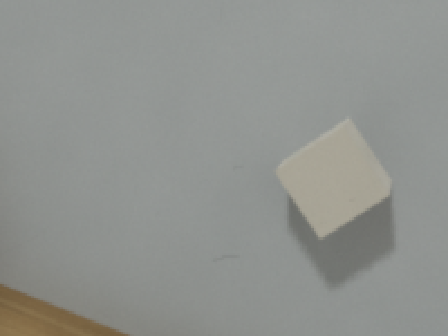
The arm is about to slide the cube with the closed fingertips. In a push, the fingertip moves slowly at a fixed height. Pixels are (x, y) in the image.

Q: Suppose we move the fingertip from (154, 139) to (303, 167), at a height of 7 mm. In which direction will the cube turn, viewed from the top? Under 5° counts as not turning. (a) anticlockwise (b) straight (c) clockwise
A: b
